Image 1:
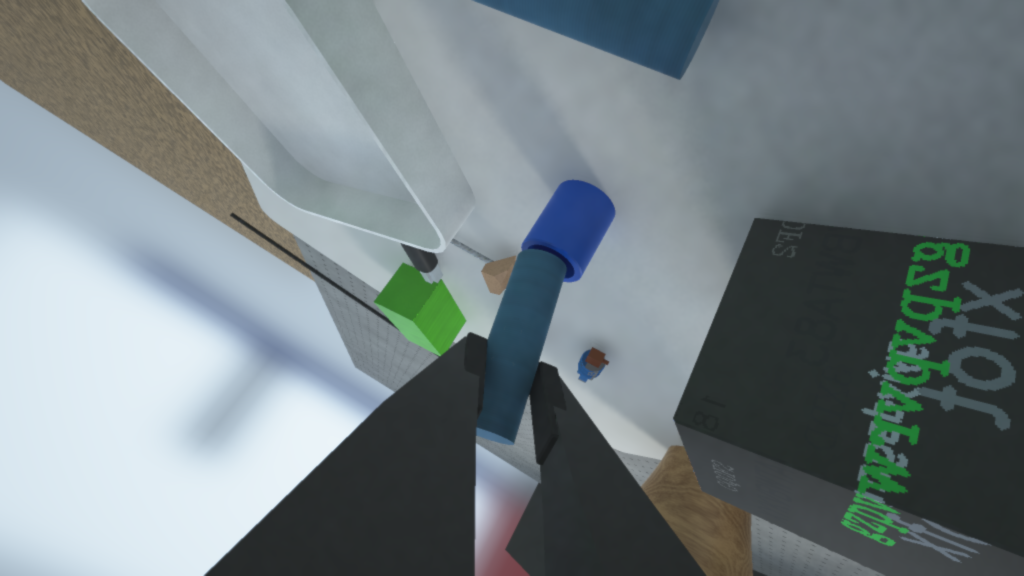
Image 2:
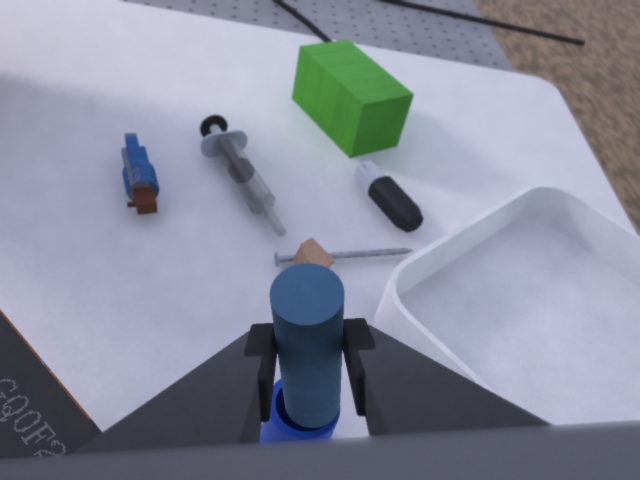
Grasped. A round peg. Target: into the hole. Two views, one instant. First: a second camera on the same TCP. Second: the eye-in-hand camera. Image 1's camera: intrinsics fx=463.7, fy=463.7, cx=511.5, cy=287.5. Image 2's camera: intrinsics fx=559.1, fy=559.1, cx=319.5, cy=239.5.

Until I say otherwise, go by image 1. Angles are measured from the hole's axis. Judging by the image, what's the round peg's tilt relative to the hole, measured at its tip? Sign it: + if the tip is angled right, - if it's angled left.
-11°

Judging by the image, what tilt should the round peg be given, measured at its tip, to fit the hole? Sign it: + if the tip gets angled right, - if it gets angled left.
11°

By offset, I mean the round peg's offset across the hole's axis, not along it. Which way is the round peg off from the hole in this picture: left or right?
left

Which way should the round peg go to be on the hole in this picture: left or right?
right

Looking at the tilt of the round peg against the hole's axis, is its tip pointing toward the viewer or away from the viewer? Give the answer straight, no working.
away

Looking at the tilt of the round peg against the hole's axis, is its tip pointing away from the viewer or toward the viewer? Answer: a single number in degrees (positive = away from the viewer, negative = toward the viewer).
4
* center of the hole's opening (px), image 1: (550, 262)
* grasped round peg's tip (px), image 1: (541, 263)
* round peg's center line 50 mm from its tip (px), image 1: (494, 408)
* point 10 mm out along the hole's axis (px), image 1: (536, 285)
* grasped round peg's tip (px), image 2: (312, 400)
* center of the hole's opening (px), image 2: (304, 404)
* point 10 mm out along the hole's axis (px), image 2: (309, 387)
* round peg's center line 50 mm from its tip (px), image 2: (307, 311)
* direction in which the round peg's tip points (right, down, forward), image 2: [0.01, 0.64, 0.76]
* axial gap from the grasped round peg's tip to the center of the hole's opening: 2.3 mm
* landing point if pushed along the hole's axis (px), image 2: (311, 404)
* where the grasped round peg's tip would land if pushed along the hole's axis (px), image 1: (545, 258)

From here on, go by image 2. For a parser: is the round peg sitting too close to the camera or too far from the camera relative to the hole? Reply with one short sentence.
It is too far from the camera.

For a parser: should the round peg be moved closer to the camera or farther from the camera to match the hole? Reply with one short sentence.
It should be moved closer to the camera.
